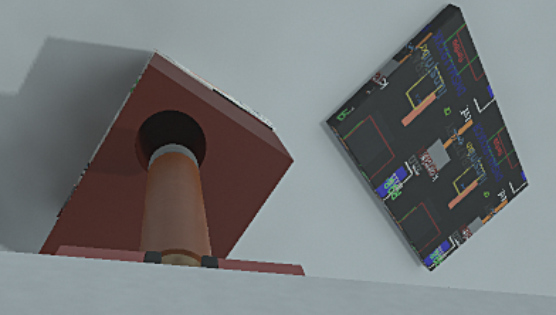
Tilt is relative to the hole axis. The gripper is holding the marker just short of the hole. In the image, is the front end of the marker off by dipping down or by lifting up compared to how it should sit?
up
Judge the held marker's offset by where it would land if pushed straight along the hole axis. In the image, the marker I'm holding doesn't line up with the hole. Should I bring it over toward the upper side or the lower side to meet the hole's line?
upper
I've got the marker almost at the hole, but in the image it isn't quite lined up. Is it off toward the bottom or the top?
bottom
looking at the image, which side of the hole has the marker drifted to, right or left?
right
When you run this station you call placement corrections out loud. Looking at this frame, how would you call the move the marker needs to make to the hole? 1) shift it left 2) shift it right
1
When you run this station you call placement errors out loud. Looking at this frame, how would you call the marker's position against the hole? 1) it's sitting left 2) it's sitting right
2
